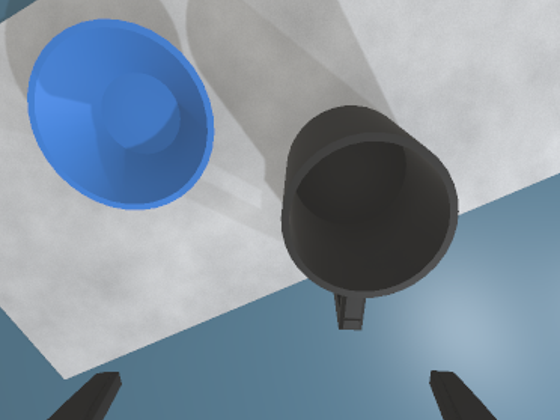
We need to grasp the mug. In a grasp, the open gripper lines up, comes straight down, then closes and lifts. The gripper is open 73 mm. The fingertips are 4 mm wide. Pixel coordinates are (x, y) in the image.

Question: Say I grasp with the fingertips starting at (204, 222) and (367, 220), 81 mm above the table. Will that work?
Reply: Yes
